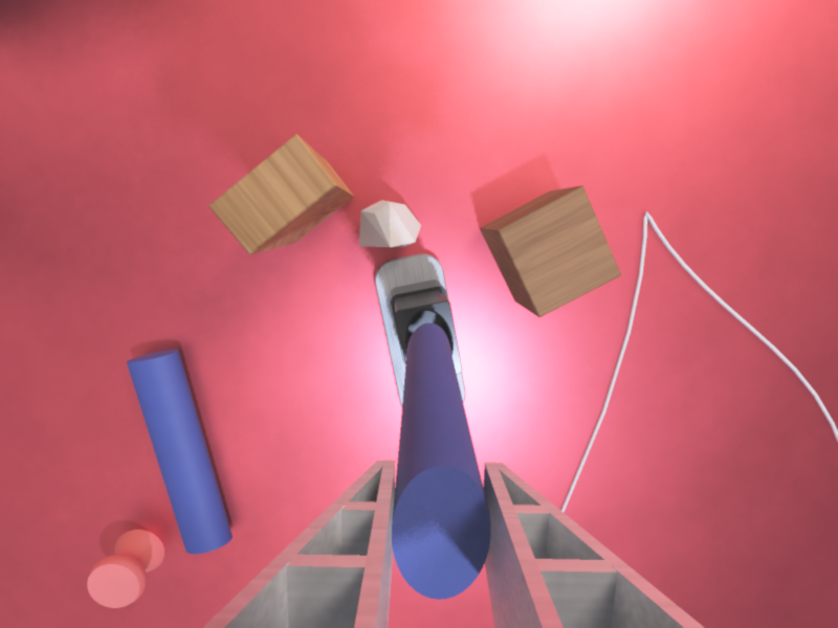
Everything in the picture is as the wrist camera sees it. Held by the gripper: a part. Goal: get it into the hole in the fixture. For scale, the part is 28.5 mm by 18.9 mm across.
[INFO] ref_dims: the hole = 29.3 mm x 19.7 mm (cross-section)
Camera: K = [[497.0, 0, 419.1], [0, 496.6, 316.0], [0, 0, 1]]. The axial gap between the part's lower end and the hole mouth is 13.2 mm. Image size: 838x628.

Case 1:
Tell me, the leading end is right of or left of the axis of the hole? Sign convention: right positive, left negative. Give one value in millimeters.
-2.0

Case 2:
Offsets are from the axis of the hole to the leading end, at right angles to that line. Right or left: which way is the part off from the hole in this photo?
It's off to the left.

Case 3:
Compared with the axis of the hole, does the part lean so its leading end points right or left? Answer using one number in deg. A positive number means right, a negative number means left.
3

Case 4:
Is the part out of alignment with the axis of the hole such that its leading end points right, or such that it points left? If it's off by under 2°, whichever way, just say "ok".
right

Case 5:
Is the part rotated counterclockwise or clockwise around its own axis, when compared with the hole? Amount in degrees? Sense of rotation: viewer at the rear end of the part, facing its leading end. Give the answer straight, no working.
clockwise, 12°

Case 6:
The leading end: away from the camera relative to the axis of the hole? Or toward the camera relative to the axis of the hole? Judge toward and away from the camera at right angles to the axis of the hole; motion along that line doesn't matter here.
away

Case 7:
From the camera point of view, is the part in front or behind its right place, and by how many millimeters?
Behind, 1.7 mm
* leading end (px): (428, 355)
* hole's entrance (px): (429, 342)
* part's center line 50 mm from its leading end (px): (431, 397)
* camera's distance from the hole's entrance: 22.6 cm
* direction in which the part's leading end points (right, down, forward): [0.00, -0.20, 0.98]
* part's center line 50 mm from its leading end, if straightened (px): (440, 395)
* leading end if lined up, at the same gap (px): (431, 350)
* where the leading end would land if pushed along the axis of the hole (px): (426, 347)
